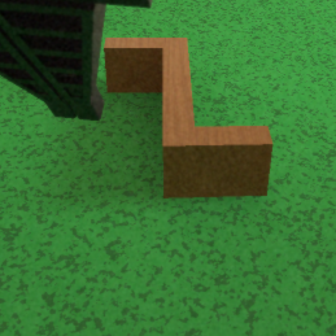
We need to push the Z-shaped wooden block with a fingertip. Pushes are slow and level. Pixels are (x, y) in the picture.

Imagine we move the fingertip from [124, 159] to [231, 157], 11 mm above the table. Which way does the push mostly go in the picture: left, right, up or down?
right

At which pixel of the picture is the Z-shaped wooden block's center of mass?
[176, 107]

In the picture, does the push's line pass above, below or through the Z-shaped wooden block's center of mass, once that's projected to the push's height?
Below it

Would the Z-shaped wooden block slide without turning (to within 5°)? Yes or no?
No
